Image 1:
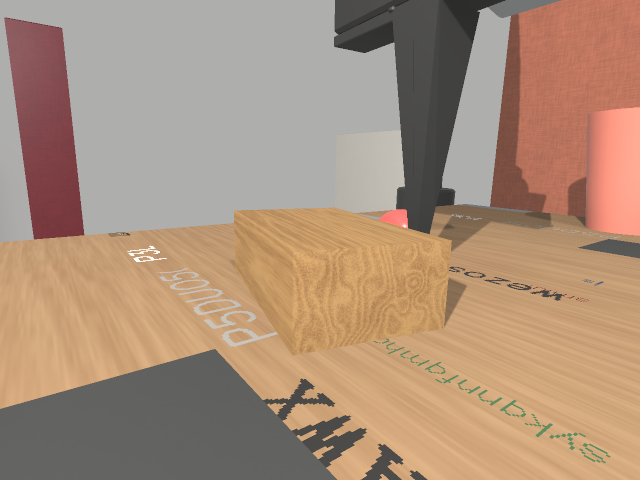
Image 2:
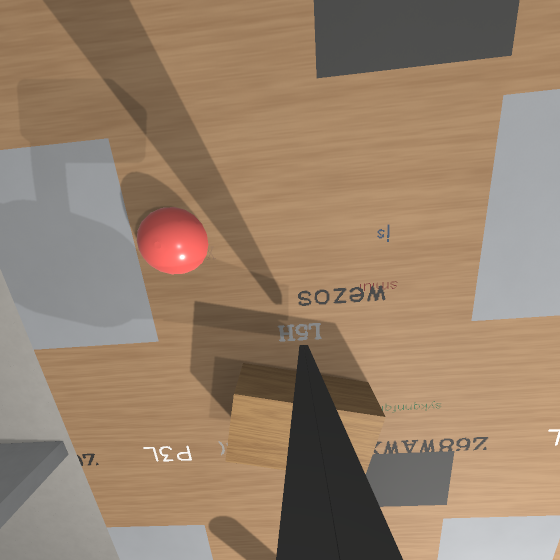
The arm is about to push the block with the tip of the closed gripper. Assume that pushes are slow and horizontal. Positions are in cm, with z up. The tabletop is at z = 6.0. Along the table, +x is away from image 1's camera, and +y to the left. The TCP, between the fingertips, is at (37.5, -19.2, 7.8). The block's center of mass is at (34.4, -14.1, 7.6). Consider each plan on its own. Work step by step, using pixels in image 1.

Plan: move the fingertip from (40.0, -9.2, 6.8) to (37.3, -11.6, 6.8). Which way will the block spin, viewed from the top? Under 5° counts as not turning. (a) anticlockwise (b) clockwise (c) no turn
Center of mass: (319, 258)
Path: (236, 247) to (271, 259)
The line of the push goes through the center of mass.
That leaves almost no lever to turn it.
Answer: c

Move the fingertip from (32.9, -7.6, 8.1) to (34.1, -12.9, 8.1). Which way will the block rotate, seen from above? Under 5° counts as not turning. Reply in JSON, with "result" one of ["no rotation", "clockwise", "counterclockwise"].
Center of mass: (319, 258)
Path: (155, 252) to (290, 248)
The line of the push goes through the center of mass.
That leaves almost no lever to turn it.
Answer: {"result": "no rotation"}

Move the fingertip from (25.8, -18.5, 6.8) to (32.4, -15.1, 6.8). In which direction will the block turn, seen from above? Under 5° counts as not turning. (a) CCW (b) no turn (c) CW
Center of mass: (319, 258)
Path: (517, 393) to (344, 290)
The line of the push goes through the center of mass.
That leaves almost no lever to turn it.
Answer: b

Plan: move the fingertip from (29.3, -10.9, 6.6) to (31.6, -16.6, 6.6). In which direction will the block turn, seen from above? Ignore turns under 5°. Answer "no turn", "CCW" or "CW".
Center of mass: (319, 258)
Path: (215, 327) to (385, 304)
Looking along the push, its line passes 3.5 cm right of the center of mass.
Pushing on the right turns it counterclockwise.
Answer: CCW
